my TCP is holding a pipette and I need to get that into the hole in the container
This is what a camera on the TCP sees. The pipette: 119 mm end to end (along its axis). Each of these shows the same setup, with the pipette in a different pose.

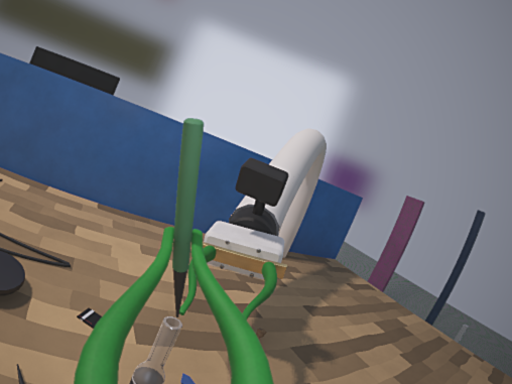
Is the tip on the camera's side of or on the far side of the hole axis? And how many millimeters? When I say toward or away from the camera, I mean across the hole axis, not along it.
1.2 mm to the camera's side
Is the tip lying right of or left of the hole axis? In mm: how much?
1.0 mm right
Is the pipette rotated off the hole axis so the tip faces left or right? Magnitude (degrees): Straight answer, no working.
12.2° right
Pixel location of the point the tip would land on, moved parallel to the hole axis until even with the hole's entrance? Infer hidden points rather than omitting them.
(174, 324)
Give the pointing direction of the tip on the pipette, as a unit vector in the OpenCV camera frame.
[-0.14, 0.95, 0.29]

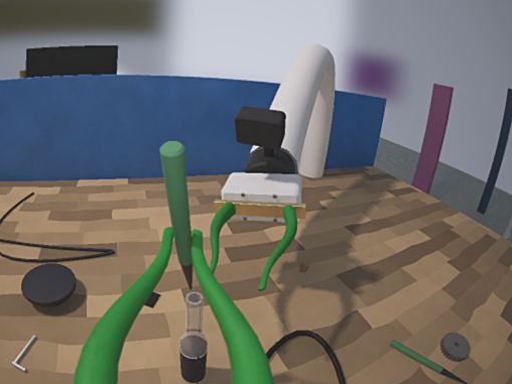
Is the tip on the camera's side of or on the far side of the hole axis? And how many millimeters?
0.2 mm to the camera's side
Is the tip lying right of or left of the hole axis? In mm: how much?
2.7 mm left
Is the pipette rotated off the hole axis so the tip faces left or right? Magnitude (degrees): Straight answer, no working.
3.9° right
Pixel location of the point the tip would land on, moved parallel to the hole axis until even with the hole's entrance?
(190, 297)
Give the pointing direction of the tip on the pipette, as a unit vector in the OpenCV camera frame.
[-0.04, 0.77, 0.64]

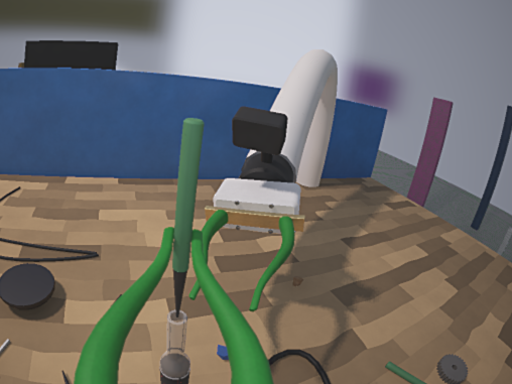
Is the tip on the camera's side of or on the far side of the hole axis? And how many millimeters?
0.0 mm
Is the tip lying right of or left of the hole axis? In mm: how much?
0.0 mm
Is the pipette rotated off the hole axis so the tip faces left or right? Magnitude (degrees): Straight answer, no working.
0.0°
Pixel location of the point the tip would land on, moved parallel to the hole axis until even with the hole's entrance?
(177, 316)
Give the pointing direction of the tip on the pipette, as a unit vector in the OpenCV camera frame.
[-0.14, 0.95, 0.29]

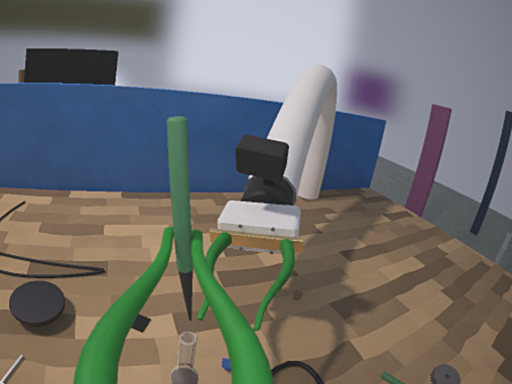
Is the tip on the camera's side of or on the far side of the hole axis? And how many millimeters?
4.8 mm to the camera's side
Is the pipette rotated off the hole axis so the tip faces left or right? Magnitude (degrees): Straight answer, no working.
7.4° right
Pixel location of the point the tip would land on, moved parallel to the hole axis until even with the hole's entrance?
(188, 343)
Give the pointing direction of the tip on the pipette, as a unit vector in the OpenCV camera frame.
[0.00, 0.96, 0.27]

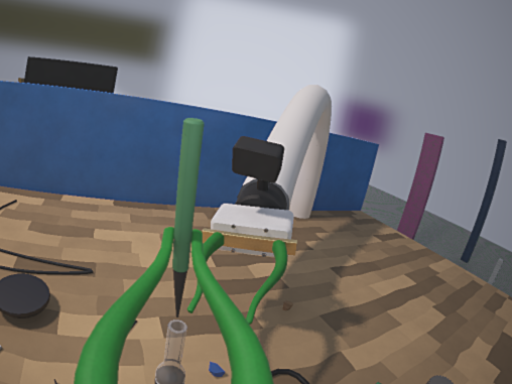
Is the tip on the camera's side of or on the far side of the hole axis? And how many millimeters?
3.4 mm to the camera's side
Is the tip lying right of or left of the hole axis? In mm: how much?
1.1 mm left
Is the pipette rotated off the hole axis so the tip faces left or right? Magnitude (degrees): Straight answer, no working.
3.2° right
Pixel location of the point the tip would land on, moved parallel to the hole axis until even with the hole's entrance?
(175, 329)
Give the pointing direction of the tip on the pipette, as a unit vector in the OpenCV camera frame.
[-0.14, 0.95, 0.29]

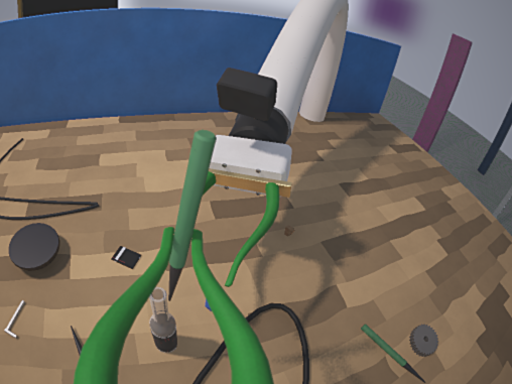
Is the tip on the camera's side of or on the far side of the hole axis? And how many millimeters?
10.4 mm to the camera's side
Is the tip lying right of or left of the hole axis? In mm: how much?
7.4 mm right
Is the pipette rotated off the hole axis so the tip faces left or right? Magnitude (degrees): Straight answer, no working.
8.1° left
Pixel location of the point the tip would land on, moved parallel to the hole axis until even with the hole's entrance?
(170, 306)
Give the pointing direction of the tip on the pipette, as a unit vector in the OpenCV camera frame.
[-0.24, 0.85, 0.48]

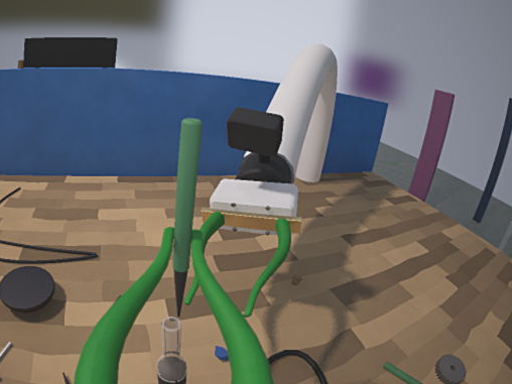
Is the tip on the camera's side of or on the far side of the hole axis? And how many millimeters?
2.3 mm to the far side
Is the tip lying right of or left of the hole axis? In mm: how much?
4.4 mm right
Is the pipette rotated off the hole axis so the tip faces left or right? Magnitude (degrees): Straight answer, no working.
0.2° left
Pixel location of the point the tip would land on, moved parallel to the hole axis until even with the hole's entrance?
(178, 321)
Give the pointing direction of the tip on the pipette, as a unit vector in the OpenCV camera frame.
[-0.12, 0.94, 0.30]

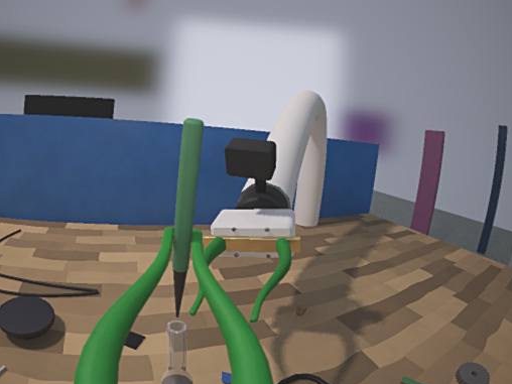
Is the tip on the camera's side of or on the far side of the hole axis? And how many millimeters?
3.7 mm to the far side
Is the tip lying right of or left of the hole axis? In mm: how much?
0.0 mm
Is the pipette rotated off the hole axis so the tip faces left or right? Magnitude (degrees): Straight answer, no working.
1.3° left
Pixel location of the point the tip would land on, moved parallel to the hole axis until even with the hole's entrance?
(177, 322)
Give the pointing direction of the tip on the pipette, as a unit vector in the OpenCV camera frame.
[-0.14, 0.95, 0.29]
